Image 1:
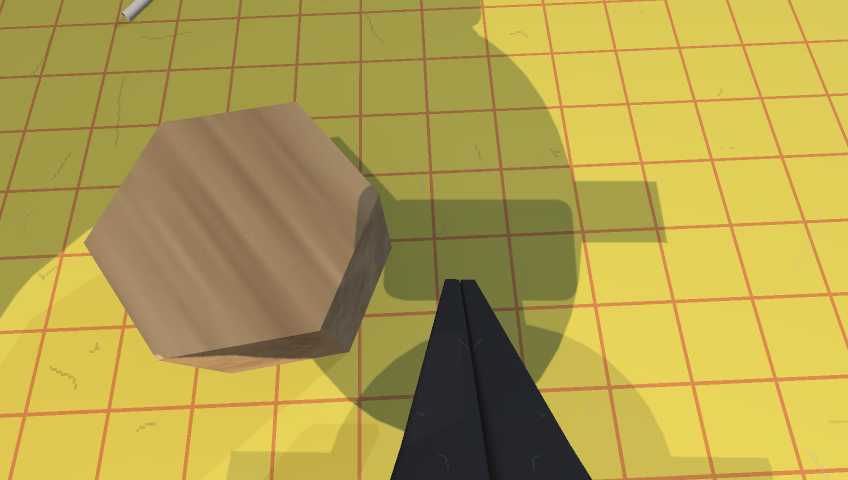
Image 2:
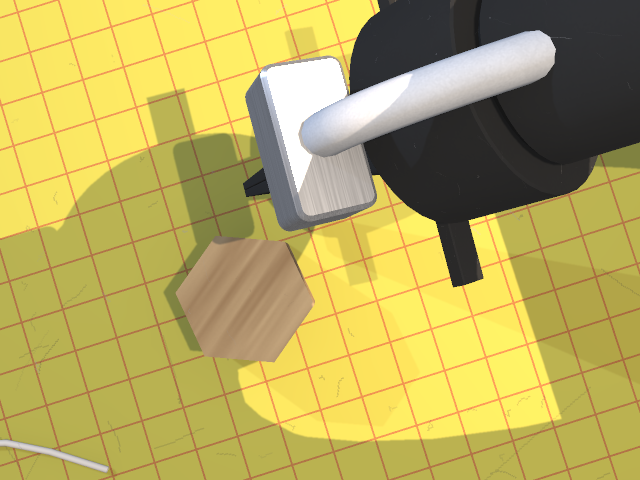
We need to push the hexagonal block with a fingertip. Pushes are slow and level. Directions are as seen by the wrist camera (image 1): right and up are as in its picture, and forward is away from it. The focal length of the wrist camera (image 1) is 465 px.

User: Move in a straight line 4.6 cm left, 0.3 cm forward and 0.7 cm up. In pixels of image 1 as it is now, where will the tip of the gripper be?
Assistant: [265, 275]

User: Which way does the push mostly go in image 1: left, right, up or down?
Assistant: left

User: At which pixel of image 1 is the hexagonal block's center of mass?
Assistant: [261, 245]

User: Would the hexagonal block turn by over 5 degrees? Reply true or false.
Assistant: true

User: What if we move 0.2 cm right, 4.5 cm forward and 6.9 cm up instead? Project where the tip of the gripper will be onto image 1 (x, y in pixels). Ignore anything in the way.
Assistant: [455, 78]

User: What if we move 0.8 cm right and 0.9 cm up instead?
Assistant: [491, 270]

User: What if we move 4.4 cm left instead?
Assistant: [271, 308]
